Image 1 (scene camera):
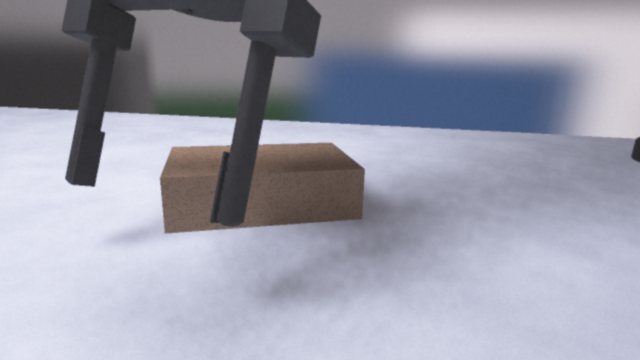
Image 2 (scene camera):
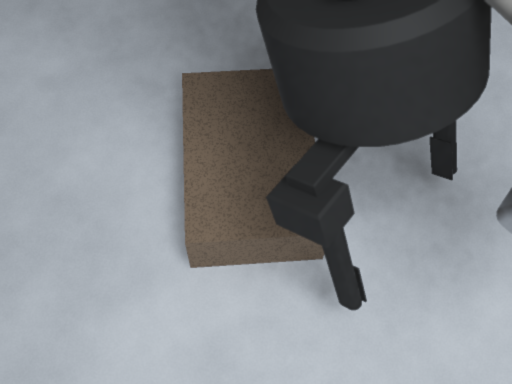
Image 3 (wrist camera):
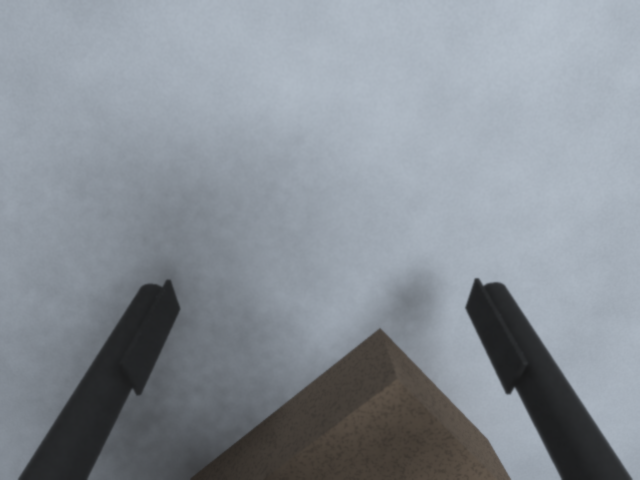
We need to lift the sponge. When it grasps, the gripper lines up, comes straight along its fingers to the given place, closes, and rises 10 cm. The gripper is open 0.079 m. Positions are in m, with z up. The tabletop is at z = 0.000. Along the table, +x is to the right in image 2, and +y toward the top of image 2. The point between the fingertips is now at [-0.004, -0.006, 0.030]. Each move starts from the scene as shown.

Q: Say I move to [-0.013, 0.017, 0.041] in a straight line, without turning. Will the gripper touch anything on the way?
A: No.

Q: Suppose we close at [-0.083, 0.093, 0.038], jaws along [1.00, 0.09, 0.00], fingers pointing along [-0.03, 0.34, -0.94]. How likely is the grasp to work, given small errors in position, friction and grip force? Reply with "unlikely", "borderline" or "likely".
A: unlikely

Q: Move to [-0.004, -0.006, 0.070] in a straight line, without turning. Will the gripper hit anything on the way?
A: No

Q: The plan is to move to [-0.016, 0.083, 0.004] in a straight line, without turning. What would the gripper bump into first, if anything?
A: The sponge

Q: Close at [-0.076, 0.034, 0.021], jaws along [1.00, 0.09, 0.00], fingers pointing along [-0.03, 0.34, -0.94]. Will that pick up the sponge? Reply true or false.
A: true

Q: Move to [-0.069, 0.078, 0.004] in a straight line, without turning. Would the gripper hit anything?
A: Yes.

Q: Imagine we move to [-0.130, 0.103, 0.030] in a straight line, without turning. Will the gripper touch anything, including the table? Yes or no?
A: Yes
